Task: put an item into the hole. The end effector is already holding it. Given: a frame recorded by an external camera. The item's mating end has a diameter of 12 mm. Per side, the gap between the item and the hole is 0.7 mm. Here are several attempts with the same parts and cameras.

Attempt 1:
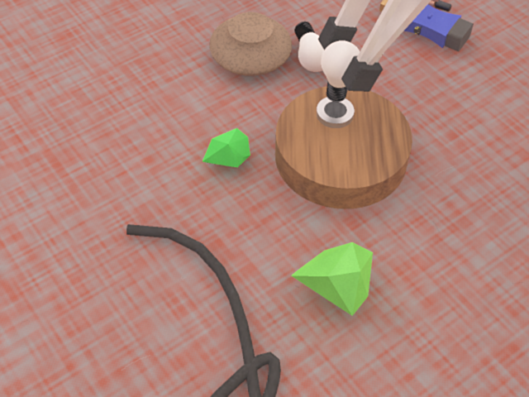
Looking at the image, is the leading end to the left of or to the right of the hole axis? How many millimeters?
left, 0.6 mm
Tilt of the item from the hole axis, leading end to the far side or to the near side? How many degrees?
0 deg
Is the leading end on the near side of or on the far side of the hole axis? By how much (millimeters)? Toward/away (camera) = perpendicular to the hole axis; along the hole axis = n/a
near side, 0.3 mm
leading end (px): (336,95)

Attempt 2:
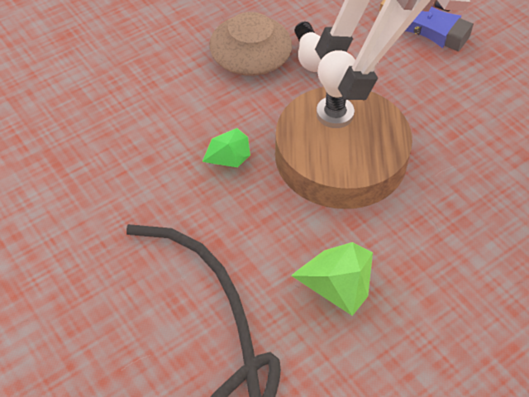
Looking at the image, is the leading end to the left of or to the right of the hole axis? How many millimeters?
left, 0.3 mm
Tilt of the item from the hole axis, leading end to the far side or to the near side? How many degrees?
near side, 3 deg
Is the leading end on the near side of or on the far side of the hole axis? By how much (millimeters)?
near side, 0.6 mm
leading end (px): (335,105)
